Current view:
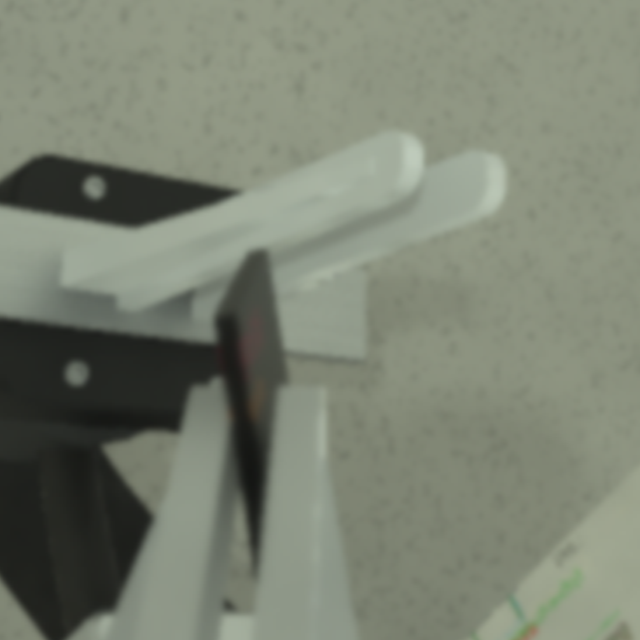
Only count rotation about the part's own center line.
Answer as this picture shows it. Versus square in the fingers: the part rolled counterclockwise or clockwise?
counterclockwise

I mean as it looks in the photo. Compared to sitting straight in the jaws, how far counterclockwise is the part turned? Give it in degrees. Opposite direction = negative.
9

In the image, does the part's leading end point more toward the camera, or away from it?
away

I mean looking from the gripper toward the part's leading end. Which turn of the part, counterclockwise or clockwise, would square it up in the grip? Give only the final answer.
clockwise

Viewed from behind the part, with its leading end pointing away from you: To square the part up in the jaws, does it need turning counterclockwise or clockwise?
clockwise
